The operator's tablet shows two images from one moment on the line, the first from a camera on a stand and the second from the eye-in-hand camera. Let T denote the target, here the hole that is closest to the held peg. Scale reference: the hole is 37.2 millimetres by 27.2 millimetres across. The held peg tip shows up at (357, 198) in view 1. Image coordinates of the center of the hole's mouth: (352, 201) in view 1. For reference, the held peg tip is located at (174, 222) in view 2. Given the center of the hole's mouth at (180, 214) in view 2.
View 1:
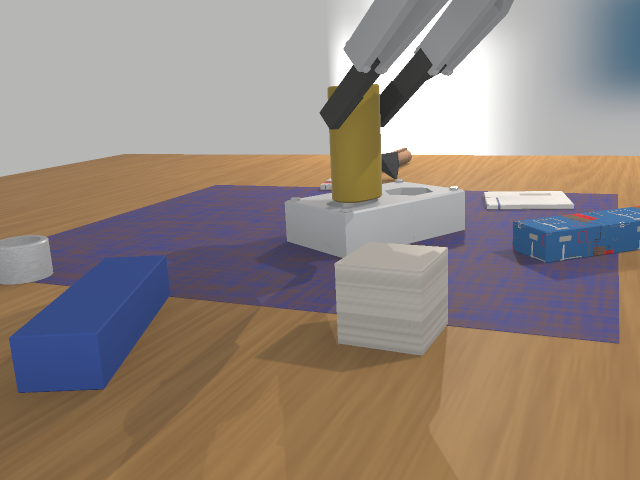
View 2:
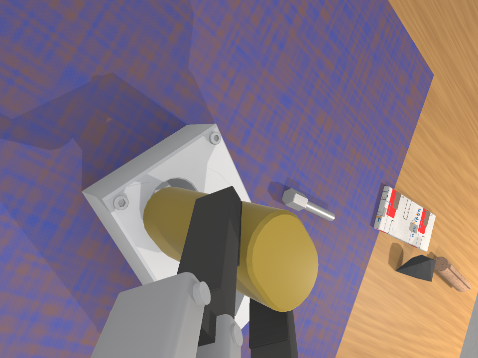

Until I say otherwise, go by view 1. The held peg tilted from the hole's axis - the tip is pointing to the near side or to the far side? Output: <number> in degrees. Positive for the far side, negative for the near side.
0

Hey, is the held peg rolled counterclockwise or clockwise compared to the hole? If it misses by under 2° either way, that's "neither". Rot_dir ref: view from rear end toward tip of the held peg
counterclockwise

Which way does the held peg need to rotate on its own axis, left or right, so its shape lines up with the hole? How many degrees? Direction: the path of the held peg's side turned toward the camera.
8° left

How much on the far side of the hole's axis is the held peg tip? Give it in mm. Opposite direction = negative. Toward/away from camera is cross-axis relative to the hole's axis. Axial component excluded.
-4.5

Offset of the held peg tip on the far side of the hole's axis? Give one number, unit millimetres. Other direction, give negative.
-4.5

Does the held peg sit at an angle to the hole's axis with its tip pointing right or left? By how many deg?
0°

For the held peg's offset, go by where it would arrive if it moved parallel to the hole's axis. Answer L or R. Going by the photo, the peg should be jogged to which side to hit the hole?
L

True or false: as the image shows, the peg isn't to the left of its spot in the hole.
True
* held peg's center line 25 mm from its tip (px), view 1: (356, 161)
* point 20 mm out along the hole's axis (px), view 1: (351, 172)
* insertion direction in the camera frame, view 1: [0.05, 0.97, 0.24]
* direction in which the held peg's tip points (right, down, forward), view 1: [0.05, 0.97, 0.24]
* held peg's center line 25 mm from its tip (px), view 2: (203, 232)
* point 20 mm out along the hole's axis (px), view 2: (203, 221)
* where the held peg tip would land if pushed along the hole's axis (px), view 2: (171, 221)
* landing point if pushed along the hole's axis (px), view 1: (357, 202)
